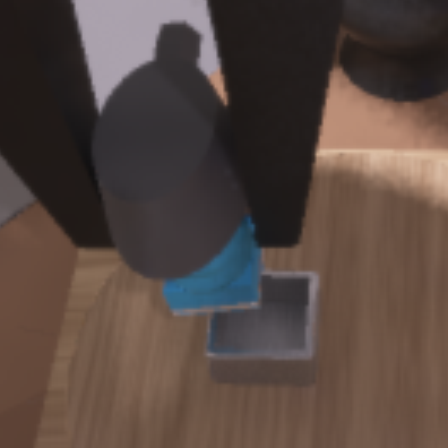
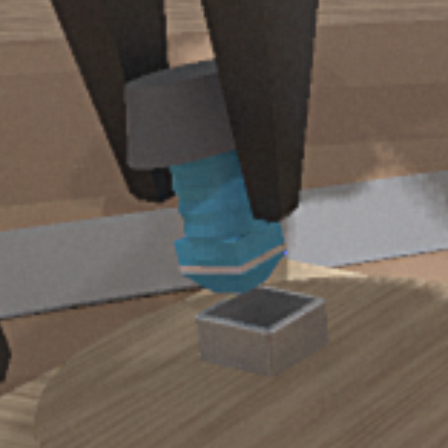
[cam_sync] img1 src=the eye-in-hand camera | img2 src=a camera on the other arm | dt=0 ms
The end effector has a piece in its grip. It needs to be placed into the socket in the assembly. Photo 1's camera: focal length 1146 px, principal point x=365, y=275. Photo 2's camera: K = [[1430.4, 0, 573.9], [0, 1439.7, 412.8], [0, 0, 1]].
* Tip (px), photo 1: x=227, y=294
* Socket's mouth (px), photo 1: x=263, y=311
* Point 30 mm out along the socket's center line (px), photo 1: x=245, y=190
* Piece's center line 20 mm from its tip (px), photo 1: x=192, y=214
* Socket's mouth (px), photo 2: x=260, y=306
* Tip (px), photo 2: x=240, y=286
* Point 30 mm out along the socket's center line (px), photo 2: x=240, y=141
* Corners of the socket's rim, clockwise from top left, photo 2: x=203, y=313, x=253, y=286, x=316, y=299, x=267, y=328
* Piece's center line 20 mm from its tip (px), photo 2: x=214, y=178
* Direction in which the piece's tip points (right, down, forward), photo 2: [0.14, 0.91, 0.39]
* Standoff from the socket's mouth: 2.1 mm
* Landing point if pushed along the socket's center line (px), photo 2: x=241, y=297
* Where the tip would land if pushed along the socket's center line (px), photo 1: x=228, y=301
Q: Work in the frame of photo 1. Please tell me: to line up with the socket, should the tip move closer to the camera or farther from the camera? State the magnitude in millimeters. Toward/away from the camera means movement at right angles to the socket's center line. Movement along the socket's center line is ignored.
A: 3.1 mm closer
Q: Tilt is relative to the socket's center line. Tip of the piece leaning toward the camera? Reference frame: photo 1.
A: Yes
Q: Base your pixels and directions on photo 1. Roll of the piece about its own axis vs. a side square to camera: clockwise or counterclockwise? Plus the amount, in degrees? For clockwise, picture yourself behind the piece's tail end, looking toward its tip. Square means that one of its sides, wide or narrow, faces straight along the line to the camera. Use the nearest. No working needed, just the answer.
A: 23 deg clockwise
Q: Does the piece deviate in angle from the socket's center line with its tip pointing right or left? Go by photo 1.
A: Right
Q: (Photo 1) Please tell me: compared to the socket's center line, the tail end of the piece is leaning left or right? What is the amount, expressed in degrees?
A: 8 deg left
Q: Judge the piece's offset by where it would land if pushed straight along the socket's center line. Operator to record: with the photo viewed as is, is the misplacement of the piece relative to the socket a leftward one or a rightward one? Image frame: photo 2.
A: Leftward
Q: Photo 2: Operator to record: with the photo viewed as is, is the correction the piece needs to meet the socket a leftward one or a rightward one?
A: Rightward
